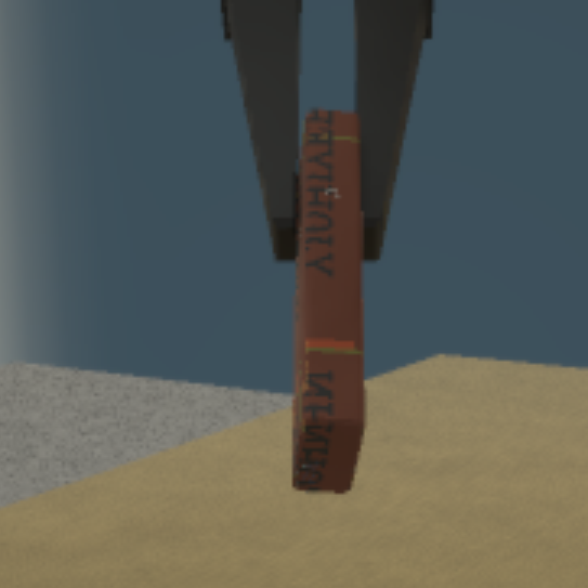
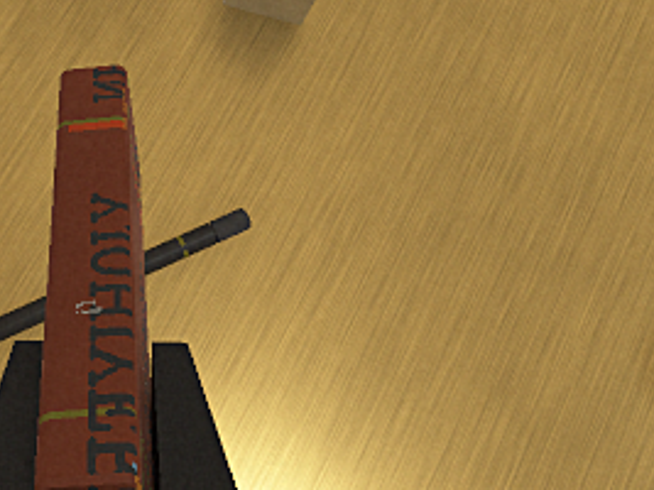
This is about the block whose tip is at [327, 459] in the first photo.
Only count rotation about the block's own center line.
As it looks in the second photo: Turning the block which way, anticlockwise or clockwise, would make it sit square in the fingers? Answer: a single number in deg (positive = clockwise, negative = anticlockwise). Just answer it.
7.1
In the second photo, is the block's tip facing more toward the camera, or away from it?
Away
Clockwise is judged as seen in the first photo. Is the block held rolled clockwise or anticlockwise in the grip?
Clockwise
